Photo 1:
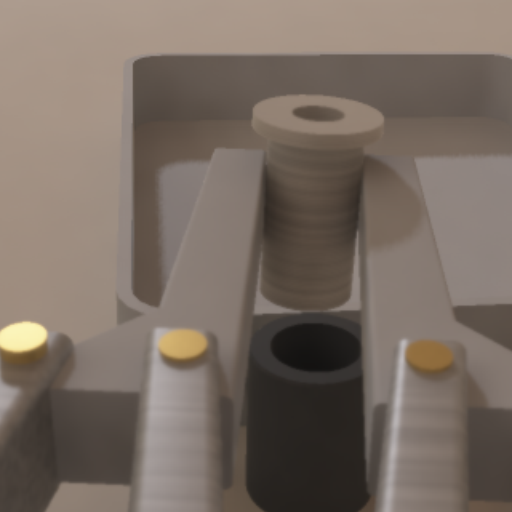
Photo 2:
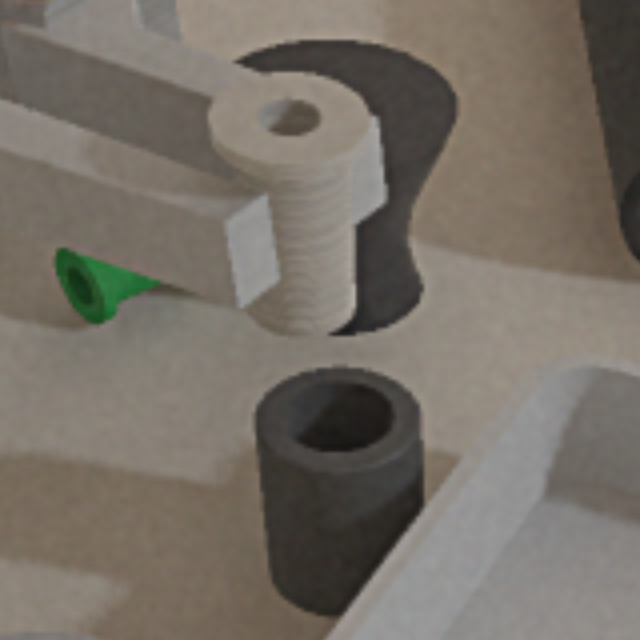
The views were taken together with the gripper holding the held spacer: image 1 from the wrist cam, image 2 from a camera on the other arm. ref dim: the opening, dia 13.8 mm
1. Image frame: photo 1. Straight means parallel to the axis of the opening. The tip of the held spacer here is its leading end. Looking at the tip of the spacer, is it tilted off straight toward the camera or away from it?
Toward

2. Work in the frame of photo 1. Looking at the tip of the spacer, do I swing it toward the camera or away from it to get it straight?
Away

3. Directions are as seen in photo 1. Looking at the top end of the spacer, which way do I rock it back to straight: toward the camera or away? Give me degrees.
Toward the camera, 3°

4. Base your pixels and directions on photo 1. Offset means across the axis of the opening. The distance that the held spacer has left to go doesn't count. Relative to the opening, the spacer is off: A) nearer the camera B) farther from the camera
A

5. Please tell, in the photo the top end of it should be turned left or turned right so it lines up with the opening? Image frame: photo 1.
left

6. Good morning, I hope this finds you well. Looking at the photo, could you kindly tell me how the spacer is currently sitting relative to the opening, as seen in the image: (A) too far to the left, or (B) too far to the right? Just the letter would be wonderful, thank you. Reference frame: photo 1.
A

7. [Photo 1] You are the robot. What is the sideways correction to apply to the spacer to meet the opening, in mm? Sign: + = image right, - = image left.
+1.9 mm
